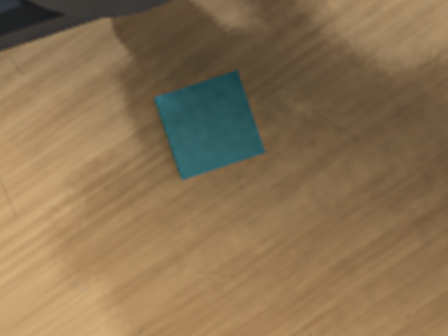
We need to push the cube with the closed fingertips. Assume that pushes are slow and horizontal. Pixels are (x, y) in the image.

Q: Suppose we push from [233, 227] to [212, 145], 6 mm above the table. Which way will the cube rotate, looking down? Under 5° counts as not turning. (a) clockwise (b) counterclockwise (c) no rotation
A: c
